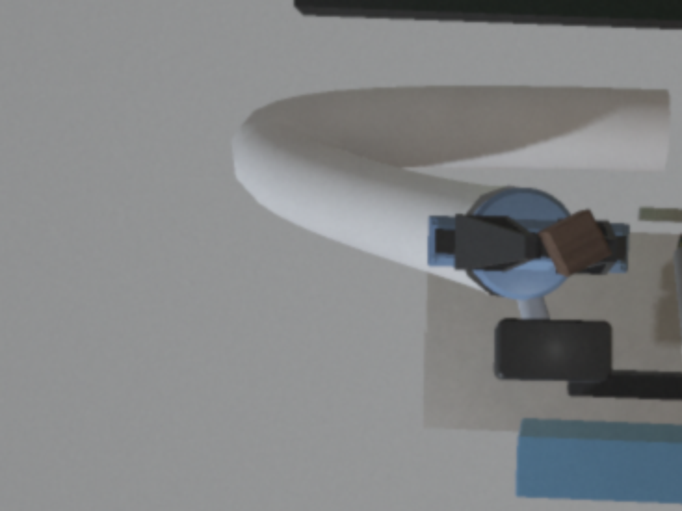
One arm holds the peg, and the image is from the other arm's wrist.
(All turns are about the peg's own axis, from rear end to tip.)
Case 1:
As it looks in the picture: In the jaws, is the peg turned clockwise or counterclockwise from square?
Counterclockwise
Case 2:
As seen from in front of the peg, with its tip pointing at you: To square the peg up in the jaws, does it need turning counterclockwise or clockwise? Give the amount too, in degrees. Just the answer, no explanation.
Clockwise, 30 deg
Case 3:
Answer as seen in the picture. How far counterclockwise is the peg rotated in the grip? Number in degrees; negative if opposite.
30
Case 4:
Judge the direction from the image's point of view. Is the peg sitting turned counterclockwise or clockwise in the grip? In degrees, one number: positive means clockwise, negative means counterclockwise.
-30
